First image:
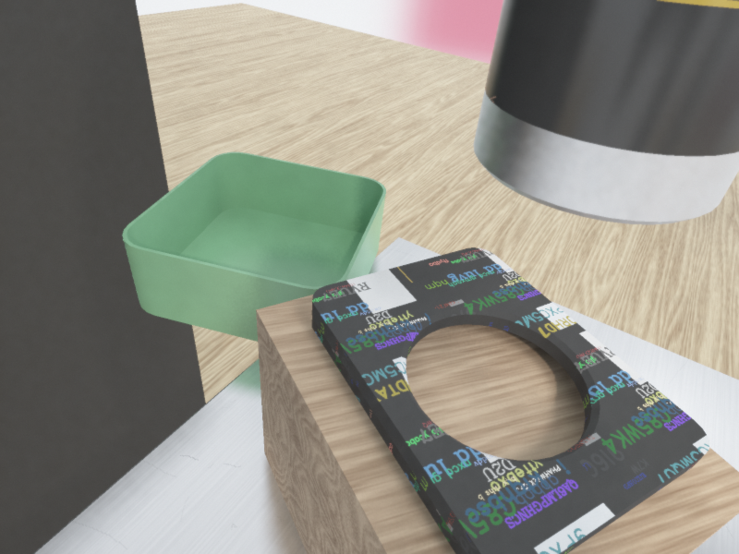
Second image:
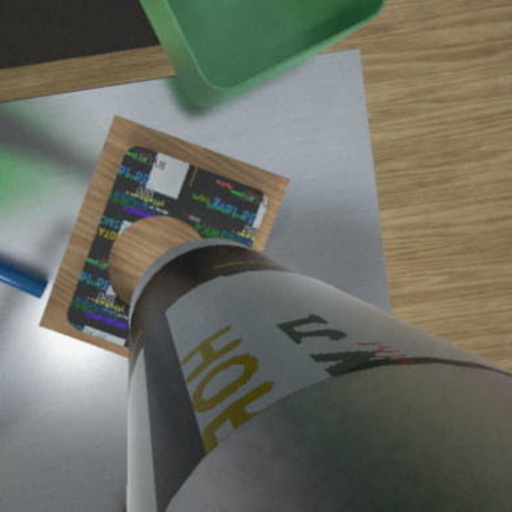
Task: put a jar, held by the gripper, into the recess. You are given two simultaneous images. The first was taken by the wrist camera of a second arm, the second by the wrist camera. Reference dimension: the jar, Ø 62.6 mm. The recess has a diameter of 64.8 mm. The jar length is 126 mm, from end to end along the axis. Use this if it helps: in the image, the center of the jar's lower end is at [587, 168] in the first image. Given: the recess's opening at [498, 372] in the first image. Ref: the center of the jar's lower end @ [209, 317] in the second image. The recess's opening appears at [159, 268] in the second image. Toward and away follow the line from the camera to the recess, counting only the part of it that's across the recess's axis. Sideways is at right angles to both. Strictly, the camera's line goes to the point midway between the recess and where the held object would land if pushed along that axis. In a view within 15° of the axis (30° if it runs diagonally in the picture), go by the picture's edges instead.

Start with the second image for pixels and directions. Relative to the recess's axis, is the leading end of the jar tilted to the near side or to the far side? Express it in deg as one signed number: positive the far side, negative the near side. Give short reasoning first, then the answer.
Leading end at [209, 317]
50 mm back along its center line: [262, 402]
If it were straight, that would be at [265, 409]
The difference has a component of 7.2 px to the near side
At about 4.18 px/mm, that's 7.2 / 4.18 = 1.7 mm
Its back end leans asin(1.7 / 50) = 2° that way, so its leading end points to the far side
Final answer: 2
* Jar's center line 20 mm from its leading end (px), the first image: [615, 92]
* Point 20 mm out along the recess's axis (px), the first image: [514, 332]
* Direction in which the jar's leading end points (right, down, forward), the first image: [-0.06, 0.79, 0.61]
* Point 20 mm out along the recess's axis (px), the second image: [163, 278]
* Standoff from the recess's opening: 74.0 mm
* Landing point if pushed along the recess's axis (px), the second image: [178, 267]
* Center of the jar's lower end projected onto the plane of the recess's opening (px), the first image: [510, 354]
